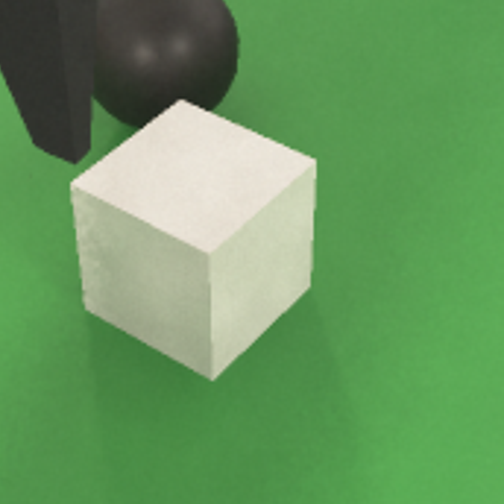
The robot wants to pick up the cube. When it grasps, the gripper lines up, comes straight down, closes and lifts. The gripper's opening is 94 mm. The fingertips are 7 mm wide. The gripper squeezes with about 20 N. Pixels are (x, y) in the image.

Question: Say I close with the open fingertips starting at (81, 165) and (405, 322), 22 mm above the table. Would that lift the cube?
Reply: Yes
